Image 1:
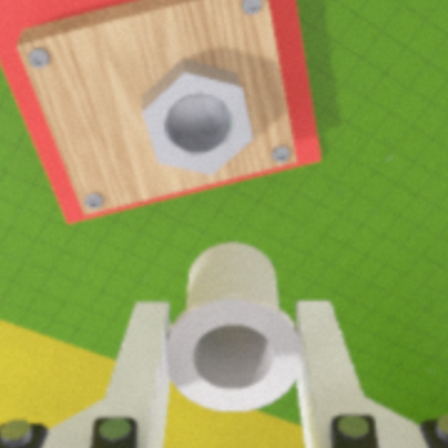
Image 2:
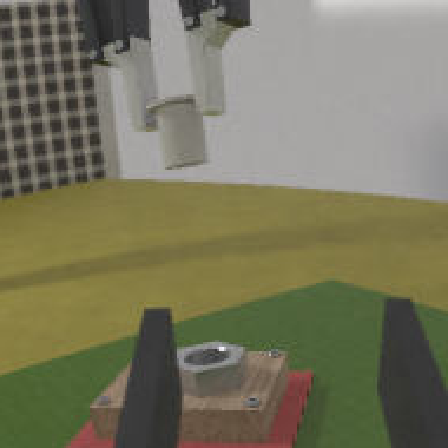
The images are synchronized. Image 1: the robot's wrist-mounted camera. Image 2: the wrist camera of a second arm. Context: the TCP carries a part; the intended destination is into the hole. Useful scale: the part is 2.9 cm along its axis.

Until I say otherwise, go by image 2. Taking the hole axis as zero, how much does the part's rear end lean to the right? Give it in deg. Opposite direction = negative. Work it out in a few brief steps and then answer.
Leading end at (187, 165)
20 mm back along its center line: (180, 121)
If it were straight, that would be at (182, 120)
The difference has a component of 2.3 px to the left
At about 2.3 px/mm, that's 2.3 / 2.3 = 1.0 mm
Its rear end leans asin(1.0 / 20) = 3° that way, so its leading end points to the right
Answer: -3
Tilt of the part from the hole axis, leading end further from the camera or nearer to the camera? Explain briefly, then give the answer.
If it were straight, the part would be seen about 86° from end-on
It's seen about 95° from end-on
Its rear end leans 95 - 86 = 9° further from the camera, so its leading end points nearer to the camera
Answer: Nearer
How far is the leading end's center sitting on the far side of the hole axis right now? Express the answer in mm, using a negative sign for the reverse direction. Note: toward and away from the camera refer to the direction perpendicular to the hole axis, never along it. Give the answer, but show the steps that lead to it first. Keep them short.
Image 2: leading end at (187, 165), hole at (206, 355)
Image 1: leading end at (232, 281), hole at (199, 126)
Let g be the gap along the axis, d the offset away from image 2's camera, and s the offset to the right in image 2
s ≈ 1.2 mm
In image 2 it looks 84.2 mm out along the axis: 0.93 g + 0.36 d = 84.2
In image 1 it looks 36.3 mm out along the axis: 0.43 g - 0.84 d - 0.32 s = 36.3
Solving: g = 89.7 mm, d = 2.2 mm
Answer: 2.2
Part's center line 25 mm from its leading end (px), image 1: (233, 345)
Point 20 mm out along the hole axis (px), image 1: (204, 153)
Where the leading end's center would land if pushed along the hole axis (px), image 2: (208, 353)
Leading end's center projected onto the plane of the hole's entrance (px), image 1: (198, 119)
